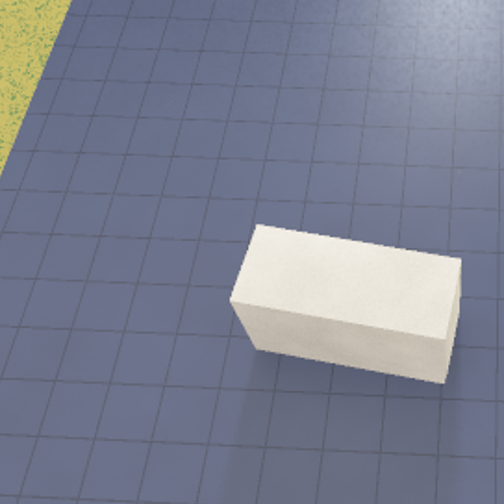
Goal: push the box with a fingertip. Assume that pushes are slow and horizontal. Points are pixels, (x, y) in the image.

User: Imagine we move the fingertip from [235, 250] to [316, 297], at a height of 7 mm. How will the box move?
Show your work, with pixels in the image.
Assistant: In the image, it goes mostly right.
The center of mass is at [353, 306]. Projected to the push's height, it's at [357, 321].
The push's line passes through the center of mass.
Pushing right, through the center of mass, slides it with almost no turn.
Answer: It slides along with almost no turn.
